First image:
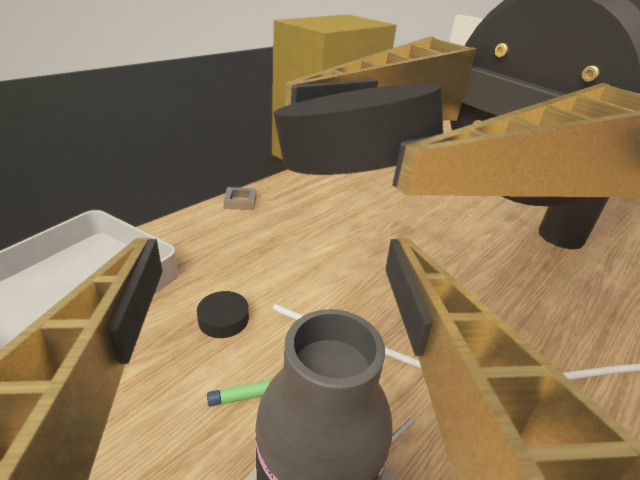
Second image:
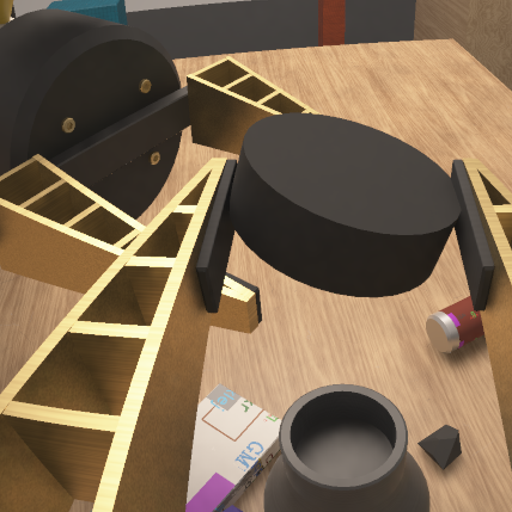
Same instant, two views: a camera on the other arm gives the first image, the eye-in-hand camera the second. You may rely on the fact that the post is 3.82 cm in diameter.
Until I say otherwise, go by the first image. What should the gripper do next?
Tilt the grasped part's rear end 14.8° right and 9.7° toward the camera, pivoting on its bottom. Then push it straight on.
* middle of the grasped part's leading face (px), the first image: (361, 151)
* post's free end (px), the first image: (335, 343)
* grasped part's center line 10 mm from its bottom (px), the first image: (357, 114)
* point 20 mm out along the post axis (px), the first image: (340, 304)
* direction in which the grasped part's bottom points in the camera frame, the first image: [0.16, 0.91, 0.39]
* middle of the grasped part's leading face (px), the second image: (334, 225)
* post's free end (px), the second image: (343, 432)
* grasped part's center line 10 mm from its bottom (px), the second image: (349, 183)
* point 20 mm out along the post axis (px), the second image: (341, 395)
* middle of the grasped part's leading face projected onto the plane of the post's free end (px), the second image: (341, 431)
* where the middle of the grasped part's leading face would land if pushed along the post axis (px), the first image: (334, 344)
